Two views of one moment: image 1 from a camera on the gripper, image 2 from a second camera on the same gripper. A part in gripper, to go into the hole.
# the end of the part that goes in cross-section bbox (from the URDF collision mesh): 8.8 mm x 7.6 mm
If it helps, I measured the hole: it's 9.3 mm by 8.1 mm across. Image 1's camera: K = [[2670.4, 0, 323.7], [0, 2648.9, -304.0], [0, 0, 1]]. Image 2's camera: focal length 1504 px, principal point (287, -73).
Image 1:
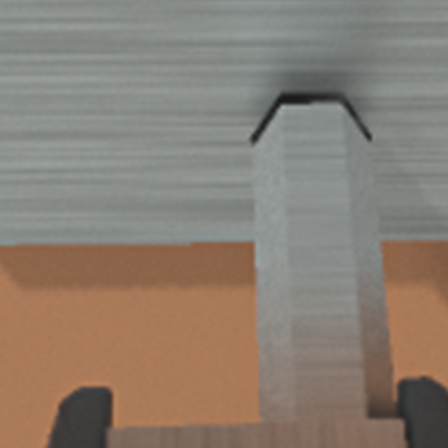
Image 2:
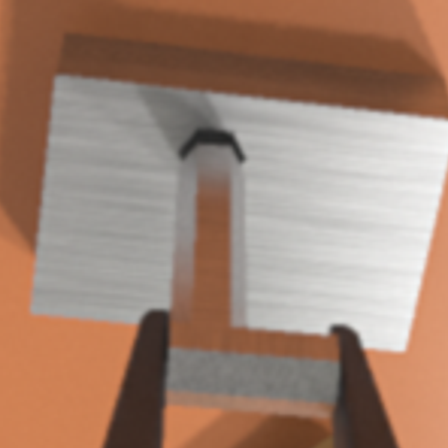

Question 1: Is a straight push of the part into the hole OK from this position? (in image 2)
No. Move the part 0.0008 m closer to the camera. Then guide it straight in.
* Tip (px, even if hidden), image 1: (311, 143)
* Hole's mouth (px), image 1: (311, 138)
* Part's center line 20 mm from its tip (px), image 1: (321, 304)
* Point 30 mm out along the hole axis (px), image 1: (326, 389)
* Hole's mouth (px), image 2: (211, 155)
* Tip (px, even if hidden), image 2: (211, 168)
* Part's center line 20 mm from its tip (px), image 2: (209, 259)
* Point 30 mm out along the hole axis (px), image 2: (209, 296)
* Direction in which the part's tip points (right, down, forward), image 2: [-0.04, -0.40, 0.92]
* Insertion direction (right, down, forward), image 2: [-0.04, -0.40, 0.92]
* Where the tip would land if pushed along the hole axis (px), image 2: (211, 160)
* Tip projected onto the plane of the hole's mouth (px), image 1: (310, 129)
